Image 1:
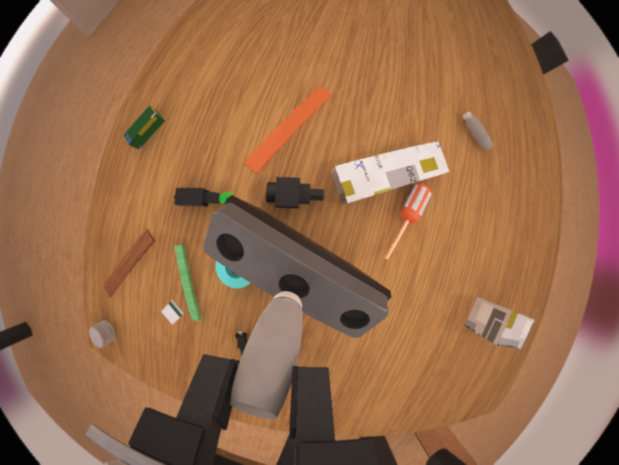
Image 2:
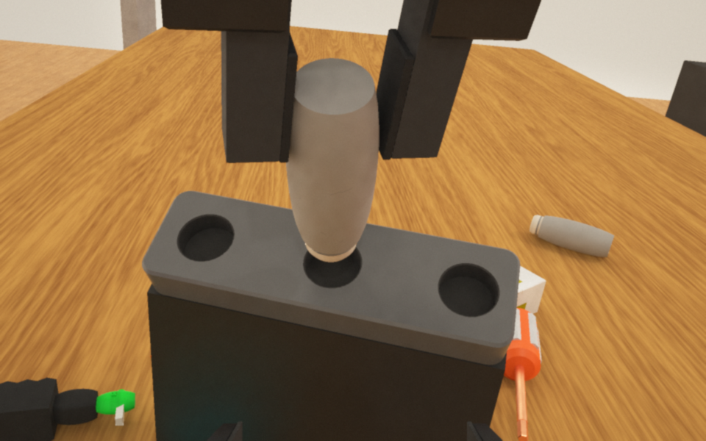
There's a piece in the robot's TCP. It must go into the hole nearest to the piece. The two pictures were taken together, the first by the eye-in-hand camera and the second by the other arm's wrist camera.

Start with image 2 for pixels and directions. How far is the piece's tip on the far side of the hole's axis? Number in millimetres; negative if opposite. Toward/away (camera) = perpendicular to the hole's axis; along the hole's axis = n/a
0.0
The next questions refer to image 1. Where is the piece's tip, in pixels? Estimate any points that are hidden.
(288, 300)
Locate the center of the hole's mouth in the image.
(293, 287)
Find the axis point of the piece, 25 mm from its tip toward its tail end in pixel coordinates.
(276, 338)
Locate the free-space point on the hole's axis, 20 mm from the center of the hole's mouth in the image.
(283, 312)
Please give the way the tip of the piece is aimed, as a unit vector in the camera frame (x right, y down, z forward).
[0.15, -0.46, 0.87]
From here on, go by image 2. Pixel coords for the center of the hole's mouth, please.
(332, 262)
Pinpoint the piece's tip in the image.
(330, 242)
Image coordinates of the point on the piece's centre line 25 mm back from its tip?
(331, 190)
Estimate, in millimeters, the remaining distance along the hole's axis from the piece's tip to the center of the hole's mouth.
11.2 mm
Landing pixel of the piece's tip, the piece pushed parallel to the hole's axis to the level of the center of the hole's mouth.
(332, 262)
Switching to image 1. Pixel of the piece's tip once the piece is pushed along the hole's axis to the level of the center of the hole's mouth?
(293, 287)
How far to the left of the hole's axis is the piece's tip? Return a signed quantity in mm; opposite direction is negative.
0.0
